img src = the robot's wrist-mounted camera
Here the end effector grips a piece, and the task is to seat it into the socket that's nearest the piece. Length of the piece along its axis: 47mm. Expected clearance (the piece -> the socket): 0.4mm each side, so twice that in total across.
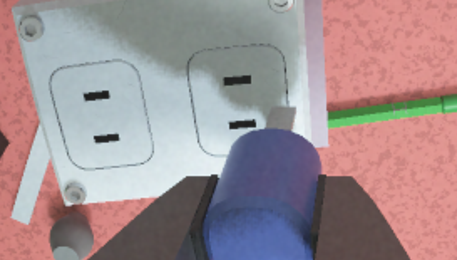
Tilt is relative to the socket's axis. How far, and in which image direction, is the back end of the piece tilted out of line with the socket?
10° to the left

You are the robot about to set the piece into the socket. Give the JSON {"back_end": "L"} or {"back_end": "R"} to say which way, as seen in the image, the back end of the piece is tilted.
{"back_end": "L"}

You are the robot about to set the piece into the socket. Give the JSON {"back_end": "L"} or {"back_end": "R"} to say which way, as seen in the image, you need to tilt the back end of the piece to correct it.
{"back_end": "R"}

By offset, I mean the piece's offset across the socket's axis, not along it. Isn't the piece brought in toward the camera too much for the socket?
No

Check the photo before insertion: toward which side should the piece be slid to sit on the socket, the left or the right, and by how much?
The left, 11.8 mm

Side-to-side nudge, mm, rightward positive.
-11.8 mm

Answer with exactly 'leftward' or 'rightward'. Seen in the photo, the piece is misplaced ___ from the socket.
rightward
